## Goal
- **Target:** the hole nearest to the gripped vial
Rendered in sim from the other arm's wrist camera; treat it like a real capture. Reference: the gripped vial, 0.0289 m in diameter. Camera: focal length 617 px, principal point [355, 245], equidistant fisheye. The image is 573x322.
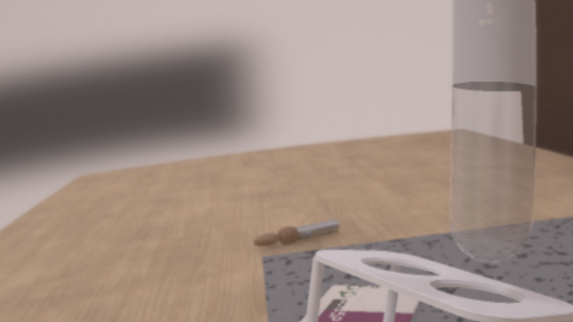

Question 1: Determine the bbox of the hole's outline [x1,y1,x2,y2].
[433, 280, 523, 302]
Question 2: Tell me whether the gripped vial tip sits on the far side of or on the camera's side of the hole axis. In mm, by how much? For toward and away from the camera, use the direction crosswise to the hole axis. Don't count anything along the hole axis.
Unclear from this view: probably between 3.0 mm to the camera's side and 7.0 mm to the far side. A closer look or another angle would help.
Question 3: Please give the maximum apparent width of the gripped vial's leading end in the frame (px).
16
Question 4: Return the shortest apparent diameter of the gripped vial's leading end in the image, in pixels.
3
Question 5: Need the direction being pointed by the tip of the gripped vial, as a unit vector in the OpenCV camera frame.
[-0.01, 0.99, 0.14]
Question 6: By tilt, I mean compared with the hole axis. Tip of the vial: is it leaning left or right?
Right.
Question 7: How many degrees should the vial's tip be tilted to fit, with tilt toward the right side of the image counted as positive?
-6°
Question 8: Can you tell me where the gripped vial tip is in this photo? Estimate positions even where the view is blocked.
[489, 261]
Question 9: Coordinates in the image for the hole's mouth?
[478, 290]
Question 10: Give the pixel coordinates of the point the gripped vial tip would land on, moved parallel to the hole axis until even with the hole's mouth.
[484, 291]
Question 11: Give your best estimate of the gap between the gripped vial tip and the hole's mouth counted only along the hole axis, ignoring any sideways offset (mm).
10.9
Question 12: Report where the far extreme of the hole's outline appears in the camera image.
[479, 283]
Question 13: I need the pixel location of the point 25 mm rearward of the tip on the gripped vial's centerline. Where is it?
[492, 188]
